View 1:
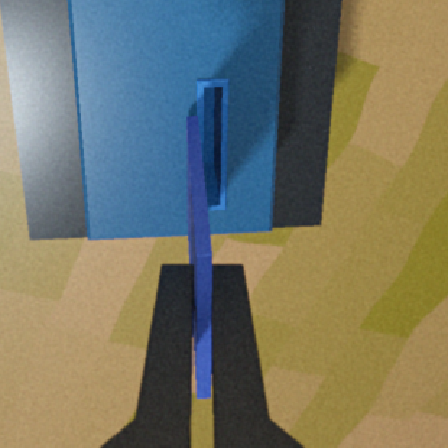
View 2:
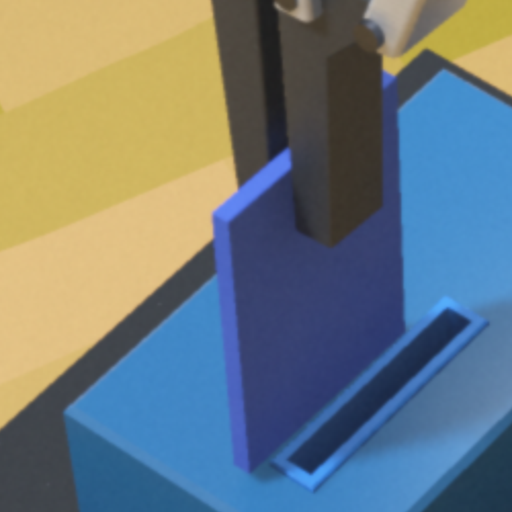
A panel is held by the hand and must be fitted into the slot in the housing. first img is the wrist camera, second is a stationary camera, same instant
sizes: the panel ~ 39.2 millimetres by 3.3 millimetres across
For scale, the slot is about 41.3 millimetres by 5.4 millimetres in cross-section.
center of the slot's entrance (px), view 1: [212, 148]
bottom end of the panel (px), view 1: [192, 173]
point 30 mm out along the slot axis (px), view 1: [223, 217]
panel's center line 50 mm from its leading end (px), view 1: [202, 305]
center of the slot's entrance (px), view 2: [380, 389]
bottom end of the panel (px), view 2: [320, 398]
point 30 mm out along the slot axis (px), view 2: [373, 264]
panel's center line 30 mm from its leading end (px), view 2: [313, 268]
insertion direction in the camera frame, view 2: [0.02, 0.57, 0.82]
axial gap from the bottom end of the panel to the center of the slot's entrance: 0.8 mm
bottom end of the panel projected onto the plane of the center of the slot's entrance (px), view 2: [321, 401]
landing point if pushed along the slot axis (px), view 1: [192, 172]
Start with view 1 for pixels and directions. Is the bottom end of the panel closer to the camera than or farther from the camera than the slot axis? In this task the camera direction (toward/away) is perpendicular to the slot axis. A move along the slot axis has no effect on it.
farther
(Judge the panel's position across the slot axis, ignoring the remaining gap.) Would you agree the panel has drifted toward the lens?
No
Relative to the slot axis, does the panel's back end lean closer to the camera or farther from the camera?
closer
